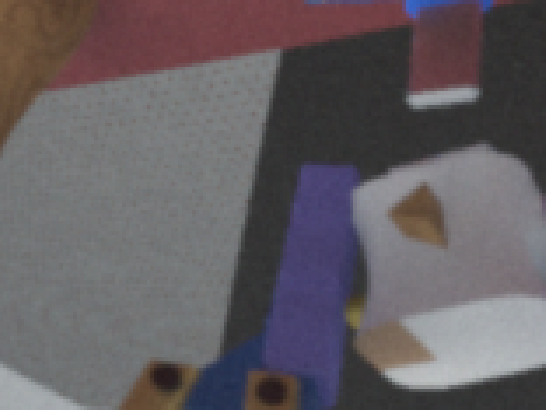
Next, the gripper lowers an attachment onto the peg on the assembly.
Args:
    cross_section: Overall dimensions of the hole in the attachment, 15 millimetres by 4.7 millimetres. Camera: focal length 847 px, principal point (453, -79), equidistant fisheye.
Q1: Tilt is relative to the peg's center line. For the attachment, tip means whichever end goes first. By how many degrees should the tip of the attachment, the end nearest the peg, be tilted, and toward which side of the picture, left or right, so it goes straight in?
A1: 8.7° to the right
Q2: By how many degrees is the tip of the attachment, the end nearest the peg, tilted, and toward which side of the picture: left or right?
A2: 8.7° to the left
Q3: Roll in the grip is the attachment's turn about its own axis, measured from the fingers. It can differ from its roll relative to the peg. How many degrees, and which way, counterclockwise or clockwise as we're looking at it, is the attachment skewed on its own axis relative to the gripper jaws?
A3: 18.8 degrees counterclockwise
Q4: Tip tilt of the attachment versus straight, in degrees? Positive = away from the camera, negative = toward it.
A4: +4.6°
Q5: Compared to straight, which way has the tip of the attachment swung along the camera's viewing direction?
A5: Away from the camera
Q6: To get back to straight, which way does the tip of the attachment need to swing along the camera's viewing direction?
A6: Toward the camera
